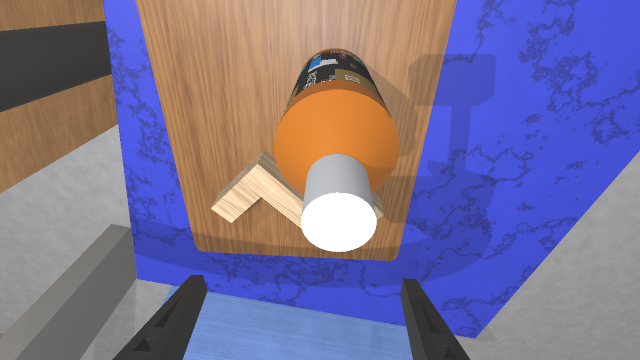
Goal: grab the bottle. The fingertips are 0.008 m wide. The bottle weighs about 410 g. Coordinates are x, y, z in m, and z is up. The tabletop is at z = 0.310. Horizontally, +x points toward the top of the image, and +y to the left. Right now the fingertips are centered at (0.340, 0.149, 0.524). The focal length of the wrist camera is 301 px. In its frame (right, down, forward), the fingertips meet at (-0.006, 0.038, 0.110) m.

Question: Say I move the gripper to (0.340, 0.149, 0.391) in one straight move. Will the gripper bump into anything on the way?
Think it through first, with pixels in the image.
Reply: Path of the gripper's tip: (302, 284) to (317, 139)
Height above the table: 0.214 m to 0.081 m
After 0.064 m, a finger hits the bottle at (379, 183).
Answer: Yes.
